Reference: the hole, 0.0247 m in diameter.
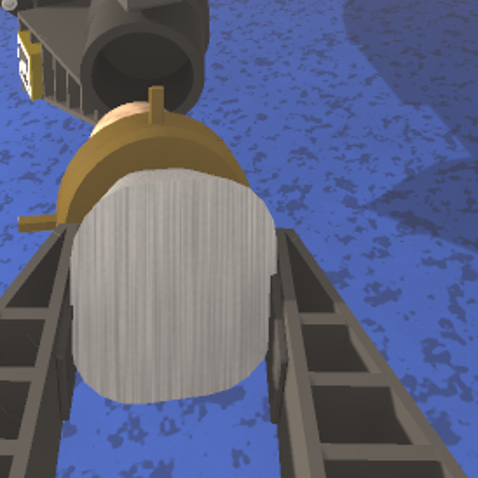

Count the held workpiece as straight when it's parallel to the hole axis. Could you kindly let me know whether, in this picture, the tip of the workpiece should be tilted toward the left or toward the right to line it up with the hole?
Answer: The tip should be tilted toward the right.
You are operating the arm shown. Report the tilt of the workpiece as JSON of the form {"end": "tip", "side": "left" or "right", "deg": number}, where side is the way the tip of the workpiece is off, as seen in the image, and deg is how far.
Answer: {"end": "tip", "side": "left", "deg": 8}
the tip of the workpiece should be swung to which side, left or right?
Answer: right
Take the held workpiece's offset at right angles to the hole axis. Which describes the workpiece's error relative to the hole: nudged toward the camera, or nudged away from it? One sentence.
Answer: It's nudged away from the camera.
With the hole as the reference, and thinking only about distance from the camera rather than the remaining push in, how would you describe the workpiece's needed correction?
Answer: Closer to the camera
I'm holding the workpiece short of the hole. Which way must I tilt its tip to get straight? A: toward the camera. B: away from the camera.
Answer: A
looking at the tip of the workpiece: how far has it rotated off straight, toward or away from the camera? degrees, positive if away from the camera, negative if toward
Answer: +20°
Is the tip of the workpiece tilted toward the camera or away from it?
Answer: away
